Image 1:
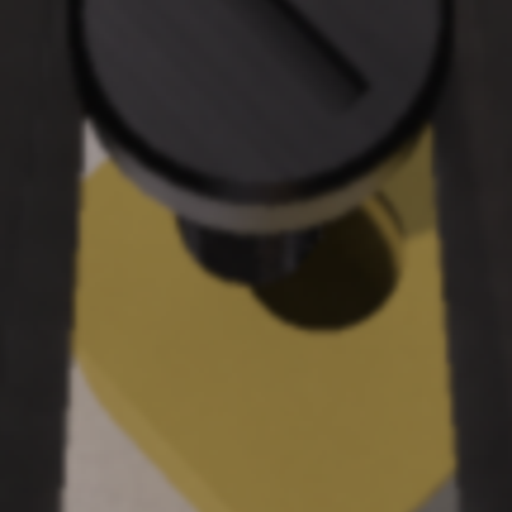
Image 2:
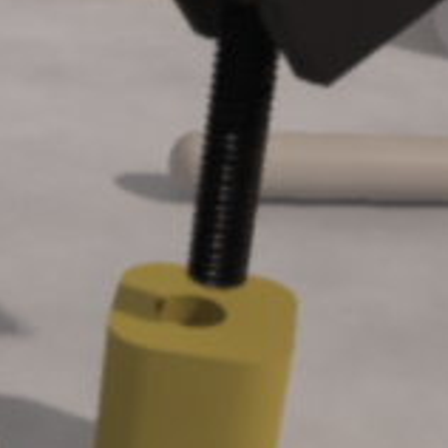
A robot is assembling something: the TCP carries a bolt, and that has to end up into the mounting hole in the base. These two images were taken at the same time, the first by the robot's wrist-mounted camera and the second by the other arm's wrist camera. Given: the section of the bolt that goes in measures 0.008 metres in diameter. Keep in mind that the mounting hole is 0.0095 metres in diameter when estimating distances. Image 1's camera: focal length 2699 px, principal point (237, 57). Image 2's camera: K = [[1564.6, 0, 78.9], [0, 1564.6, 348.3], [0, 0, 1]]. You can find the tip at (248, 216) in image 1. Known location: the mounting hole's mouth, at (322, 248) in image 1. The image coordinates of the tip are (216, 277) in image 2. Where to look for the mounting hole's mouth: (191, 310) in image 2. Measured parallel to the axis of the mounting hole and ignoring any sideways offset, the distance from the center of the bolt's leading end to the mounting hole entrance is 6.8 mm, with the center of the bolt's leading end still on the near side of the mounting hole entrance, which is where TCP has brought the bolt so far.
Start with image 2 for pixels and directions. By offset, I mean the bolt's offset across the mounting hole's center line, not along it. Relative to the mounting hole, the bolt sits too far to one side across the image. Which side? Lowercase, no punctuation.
right

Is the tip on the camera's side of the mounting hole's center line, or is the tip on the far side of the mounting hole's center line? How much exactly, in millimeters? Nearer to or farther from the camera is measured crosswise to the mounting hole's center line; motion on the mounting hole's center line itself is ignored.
3.4 mm to the camera's side

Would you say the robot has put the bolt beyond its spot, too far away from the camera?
No

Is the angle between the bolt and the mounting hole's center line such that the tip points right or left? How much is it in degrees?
0.3 deg right
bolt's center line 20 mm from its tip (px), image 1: (253, 136)
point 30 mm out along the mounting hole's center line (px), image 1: (343, 133)
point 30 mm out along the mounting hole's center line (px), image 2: (221, 90)
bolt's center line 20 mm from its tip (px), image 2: (237, 127)
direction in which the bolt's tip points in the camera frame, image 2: [-0.08, 0.88, 0.47]
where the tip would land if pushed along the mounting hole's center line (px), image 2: (209, 324)
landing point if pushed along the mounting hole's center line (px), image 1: (247, 238)
